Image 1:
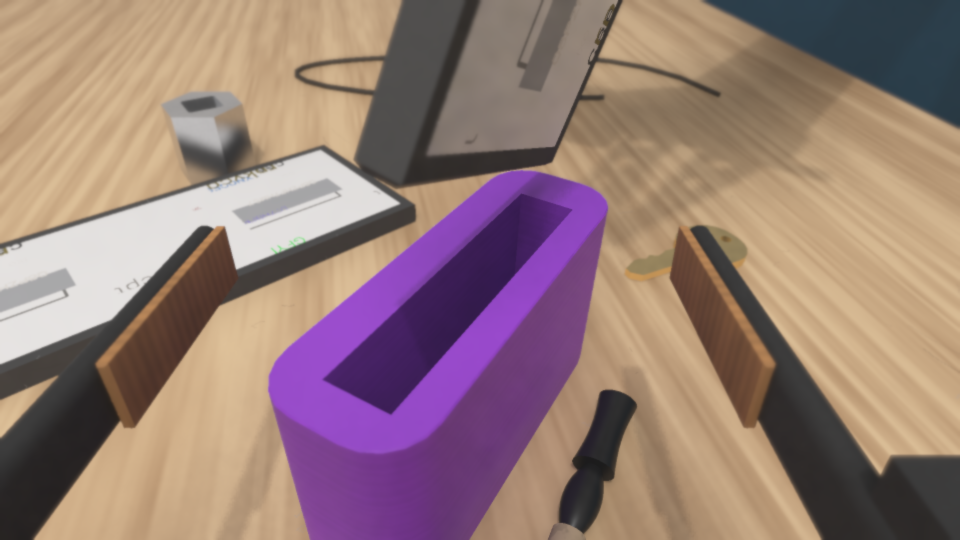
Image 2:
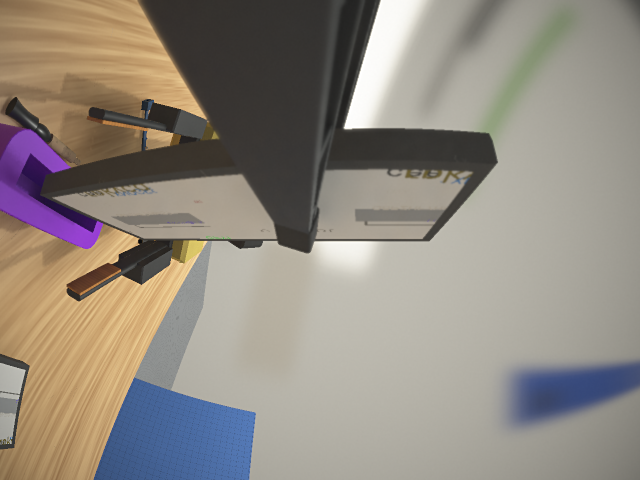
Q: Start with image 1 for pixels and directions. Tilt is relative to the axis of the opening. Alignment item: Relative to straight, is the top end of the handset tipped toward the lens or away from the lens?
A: The top end is tipped 14° away from the lens.
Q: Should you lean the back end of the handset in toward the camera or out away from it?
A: toward
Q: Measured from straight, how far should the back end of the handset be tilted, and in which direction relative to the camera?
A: 14°, toward the camera
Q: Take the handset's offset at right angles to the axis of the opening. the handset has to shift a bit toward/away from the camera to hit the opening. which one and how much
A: toward, 2.1 mm
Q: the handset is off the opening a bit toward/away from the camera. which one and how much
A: away, 2.1 mm
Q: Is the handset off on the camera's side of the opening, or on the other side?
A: the other side
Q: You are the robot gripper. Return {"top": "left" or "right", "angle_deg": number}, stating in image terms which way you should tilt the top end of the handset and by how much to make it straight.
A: {"top": "left", "angle_deg": 19}
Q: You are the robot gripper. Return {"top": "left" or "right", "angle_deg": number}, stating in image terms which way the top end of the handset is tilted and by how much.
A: {"top": "right", "angle_deg": 19}
